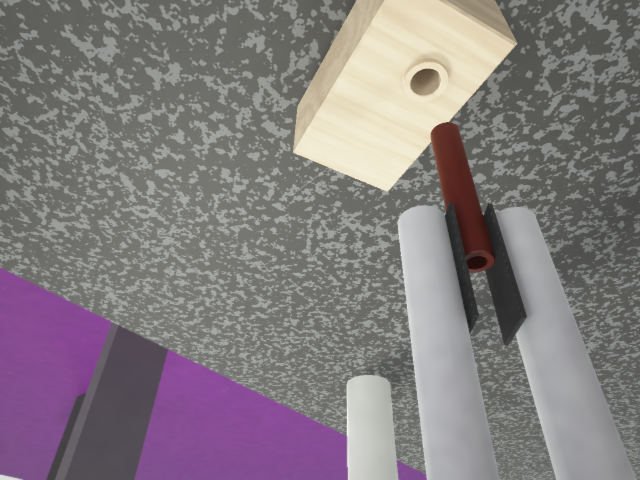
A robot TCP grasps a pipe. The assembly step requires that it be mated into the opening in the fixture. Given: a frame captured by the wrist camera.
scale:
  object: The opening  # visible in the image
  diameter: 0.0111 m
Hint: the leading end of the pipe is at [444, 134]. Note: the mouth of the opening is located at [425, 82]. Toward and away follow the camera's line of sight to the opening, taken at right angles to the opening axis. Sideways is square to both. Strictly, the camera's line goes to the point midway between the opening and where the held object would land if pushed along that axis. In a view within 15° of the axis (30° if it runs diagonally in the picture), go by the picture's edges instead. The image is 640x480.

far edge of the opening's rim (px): [428, 95]
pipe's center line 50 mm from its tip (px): [473, 252]
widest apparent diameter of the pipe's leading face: 30 px
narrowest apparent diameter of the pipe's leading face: 22 px
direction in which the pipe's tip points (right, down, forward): [0.03, -0.76, 0.65]
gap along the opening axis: 29 mm
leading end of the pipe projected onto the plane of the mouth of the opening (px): [432, 85]
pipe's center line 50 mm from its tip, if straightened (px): [473, 252]

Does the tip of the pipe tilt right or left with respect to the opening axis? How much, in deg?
0°

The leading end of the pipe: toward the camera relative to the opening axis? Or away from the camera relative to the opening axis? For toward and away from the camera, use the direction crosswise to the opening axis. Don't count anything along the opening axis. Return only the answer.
away

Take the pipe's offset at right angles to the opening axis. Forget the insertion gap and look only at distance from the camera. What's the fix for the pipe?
Move it toward the camera.

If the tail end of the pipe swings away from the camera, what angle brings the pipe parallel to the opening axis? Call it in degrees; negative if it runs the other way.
0
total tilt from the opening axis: 0°
